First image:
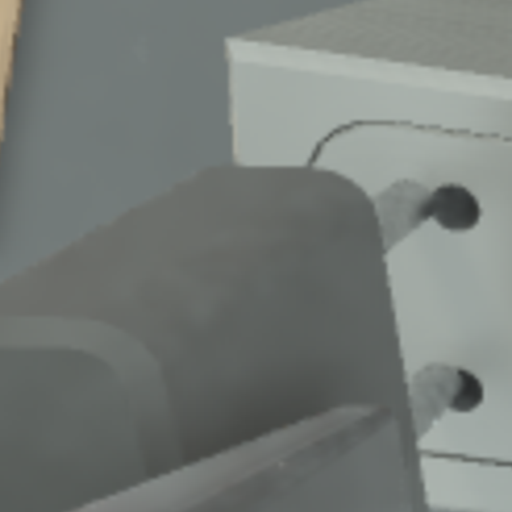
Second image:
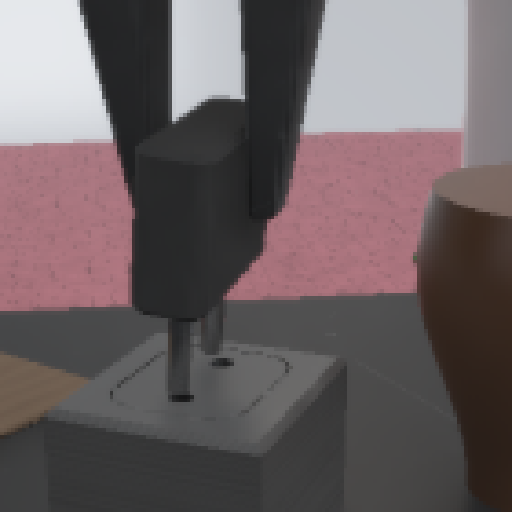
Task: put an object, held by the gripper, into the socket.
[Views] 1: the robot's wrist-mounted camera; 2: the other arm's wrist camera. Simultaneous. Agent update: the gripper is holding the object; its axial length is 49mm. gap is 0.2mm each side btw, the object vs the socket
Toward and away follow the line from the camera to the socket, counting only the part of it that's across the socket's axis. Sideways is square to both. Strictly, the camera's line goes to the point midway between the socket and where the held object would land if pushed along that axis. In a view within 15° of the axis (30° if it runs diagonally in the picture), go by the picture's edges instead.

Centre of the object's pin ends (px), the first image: (427,292)
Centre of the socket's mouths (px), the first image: (456,300)
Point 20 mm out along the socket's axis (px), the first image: (322,386)
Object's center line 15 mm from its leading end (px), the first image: (346,364)
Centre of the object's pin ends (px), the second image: (194,371)
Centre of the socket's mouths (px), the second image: (202,379)
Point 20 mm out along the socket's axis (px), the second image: (200,279)
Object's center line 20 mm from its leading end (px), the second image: (200,274)
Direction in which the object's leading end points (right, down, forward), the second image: [-0.05, 0.92, 0.40]
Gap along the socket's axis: 1.1 mm
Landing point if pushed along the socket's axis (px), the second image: (194,376)
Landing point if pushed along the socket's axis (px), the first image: (434,288)
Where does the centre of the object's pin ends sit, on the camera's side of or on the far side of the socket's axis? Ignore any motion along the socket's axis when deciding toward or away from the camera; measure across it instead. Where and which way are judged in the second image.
Far side
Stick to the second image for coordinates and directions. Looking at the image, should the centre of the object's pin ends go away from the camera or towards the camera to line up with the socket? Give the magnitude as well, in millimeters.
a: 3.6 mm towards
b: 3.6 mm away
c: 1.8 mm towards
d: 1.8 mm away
c
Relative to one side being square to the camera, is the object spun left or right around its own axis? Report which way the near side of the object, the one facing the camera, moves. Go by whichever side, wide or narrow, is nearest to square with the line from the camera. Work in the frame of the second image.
Left
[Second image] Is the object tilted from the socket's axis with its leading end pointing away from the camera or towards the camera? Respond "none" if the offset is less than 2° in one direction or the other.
Away
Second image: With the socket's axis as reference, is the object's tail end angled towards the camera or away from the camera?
Towards
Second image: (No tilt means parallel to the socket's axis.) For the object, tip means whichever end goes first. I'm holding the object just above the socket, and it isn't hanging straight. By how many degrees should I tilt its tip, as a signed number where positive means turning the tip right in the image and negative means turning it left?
4°
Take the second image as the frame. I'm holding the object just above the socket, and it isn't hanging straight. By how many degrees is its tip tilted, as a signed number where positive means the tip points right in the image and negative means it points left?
-4°
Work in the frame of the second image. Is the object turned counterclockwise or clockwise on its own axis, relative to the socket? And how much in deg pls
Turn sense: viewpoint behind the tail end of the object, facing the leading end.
5° counterclockwise
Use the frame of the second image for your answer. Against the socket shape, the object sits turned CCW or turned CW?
CCW
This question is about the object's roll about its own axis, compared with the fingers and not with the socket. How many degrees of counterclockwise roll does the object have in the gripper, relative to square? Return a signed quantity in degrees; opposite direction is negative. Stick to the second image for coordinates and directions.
-4
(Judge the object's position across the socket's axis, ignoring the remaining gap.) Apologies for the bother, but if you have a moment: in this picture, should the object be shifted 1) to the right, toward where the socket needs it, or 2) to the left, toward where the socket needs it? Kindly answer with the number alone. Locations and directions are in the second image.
1
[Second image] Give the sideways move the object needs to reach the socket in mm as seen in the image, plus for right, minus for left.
+1.5 mm
